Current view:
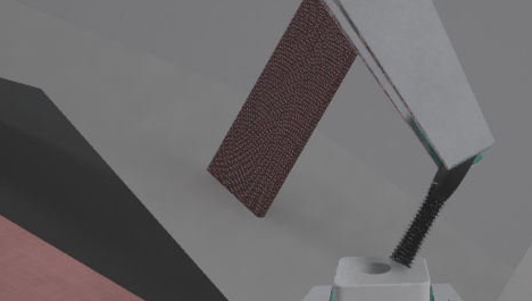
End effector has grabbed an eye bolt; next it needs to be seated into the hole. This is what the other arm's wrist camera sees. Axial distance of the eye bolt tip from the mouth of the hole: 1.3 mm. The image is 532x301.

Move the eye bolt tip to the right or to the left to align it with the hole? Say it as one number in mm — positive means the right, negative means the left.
-4.7
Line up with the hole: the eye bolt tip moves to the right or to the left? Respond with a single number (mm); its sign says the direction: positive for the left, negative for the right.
4.7
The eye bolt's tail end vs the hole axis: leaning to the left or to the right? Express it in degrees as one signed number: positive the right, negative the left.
30.0
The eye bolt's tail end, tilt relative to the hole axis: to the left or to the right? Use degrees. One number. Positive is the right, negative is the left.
30.0
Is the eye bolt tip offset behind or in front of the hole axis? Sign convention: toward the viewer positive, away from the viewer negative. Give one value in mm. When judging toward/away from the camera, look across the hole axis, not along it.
0.8
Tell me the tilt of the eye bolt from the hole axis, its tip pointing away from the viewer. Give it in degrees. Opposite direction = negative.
-13.1
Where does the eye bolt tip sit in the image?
(399, 263)
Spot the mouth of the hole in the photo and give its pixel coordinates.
(375, 268)
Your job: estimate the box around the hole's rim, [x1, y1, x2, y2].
[359, 262, 391, 274]
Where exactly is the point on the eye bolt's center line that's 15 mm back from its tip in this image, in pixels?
(437, 196)
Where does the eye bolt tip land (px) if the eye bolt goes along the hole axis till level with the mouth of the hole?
(399, 269)
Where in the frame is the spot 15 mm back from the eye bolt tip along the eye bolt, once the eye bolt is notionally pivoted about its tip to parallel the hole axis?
(400, 188)
